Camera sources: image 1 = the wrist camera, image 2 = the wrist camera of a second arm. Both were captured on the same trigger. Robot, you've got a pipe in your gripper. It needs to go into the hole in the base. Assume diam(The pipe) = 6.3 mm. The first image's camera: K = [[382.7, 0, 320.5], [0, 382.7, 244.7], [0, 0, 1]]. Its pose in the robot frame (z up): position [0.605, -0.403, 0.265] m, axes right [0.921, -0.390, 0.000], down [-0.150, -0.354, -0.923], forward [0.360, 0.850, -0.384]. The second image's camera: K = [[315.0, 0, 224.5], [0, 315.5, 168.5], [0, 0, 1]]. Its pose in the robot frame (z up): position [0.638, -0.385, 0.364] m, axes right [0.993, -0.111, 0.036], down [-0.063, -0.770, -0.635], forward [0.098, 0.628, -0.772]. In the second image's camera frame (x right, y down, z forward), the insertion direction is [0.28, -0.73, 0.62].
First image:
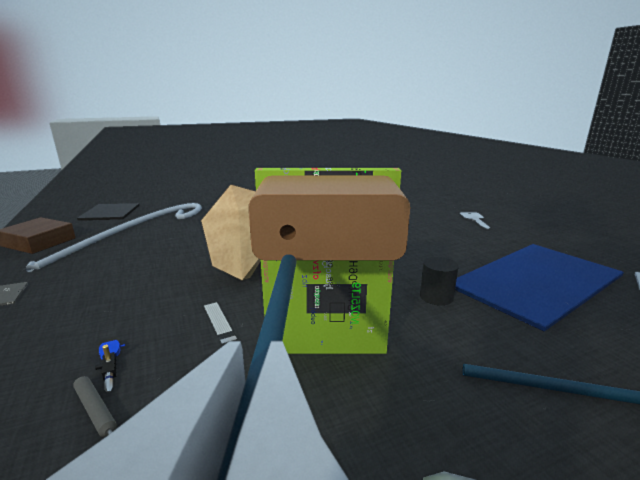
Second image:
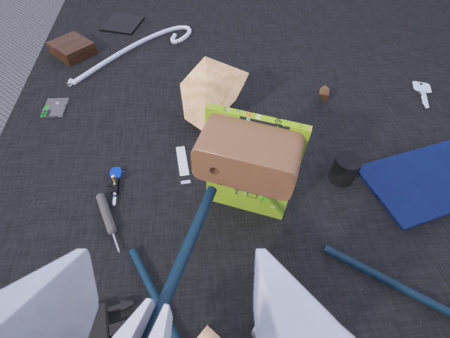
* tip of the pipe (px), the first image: [288, 261]
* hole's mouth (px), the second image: [214, 171]
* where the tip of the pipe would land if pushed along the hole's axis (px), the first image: [290, 254]

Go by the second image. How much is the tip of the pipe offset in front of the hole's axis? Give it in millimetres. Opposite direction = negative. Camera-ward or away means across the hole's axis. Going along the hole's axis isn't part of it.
-9.8

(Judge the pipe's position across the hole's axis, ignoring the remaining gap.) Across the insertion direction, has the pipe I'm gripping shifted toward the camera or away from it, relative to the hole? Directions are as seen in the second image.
It has shifted away from the camera.
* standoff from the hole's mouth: 6.8 mm

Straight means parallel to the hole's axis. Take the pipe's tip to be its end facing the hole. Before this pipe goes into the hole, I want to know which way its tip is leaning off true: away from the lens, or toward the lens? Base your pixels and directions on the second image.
Away from the lens

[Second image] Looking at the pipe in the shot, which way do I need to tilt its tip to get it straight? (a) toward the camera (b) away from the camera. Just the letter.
a

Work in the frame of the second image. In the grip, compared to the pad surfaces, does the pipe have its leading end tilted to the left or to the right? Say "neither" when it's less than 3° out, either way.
neither
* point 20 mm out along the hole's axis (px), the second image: [204, 196]
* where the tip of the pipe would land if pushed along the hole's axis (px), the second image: [215, 181]

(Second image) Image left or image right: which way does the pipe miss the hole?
Image right

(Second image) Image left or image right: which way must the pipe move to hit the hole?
Image left
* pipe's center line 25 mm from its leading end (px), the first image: [283, 285]
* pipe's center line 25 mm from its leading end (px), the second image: [199, 219]
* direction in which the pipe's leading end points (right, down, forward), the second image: [0.28, -0.67, 0.68]
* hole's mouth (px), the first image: [287, 232]
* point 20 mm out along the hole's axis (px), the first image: [283, 251]
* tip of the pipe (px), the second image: [212, 189]
